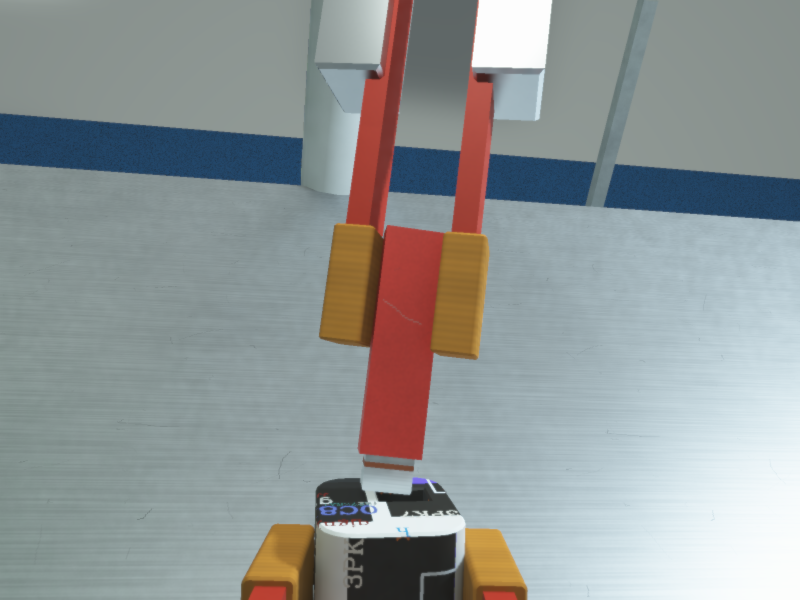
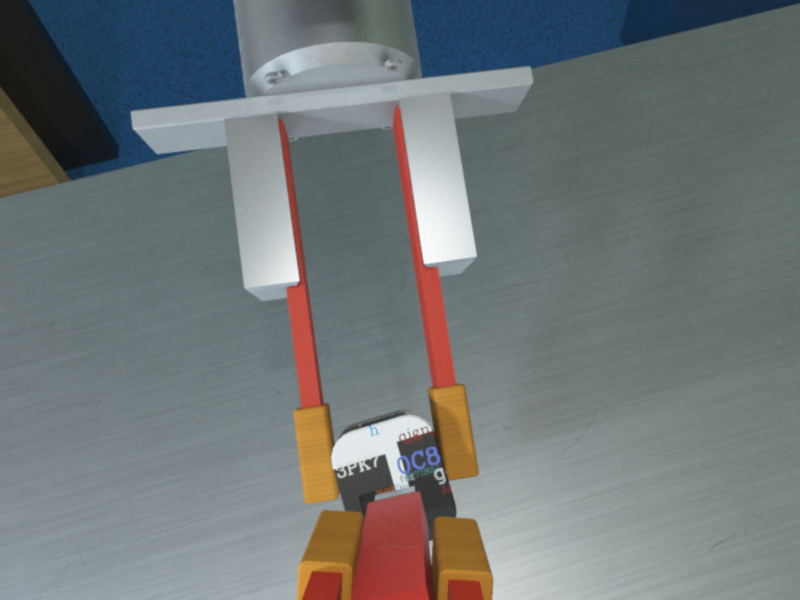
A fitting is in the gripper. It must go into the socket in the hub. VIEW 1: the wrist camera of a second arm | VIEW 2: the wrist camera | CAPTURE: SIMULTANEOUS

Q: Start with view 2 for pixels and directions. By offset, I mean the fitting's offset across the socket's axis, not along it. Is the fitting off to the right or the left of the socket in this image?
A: The right
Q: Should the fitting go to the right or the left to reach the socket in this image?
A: The left
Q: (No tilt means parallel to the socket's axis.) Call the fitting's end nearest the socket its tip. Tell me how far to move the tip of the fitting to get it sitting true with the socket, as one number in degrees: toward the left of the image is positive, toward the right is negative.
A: 4°
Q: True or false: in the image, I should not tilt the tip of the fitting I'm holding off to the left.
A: False
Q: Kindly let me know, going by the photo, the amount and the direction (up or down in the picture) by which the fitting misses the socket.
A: Up, 0.7 mm
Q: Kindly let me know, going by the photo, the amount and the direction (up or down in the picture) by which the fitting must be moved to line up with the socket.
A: Down, 0.7 mm
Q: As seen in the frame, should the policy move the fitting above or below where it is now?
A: Below
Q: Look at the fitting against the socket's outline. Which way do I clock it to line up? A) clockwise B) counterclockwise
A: B
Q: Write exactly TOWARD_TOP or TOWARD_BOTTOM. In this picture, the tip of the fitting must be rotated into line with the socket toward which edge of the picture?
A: TOWARD_BOTTOM
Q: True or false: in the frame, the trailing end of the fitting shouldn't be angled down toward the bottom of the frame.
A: True
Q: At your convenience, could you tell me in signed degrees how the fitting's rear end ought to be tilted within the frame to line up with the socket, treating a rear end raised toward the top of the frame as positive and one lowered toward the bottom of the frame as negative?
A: +9°
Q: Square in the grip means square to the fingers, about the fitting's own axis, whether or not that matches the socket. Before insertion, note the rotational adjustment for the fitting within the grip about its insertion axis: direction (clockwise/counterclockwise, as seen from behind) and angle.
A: Clockwise, 16°
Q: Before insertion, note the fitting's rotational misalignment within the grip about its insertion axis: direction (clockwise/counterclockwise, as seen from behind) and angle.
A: Counterclockwise, 16°
